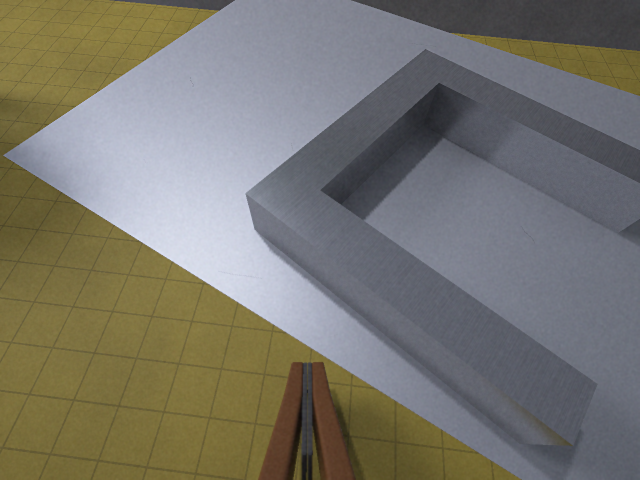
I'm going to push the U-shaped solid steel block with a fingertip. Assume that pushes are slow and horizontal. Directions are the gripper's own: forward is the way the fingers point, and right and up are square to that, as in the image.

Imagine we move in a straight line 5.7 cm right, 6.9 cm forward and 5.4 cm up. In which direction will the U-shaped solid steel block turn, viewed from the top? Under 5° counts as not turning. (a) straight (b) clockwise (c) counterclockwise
a

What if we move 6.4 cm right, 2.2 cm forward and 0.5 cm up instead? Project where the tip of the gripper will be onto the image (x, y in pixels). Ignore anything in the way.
(444, 332)
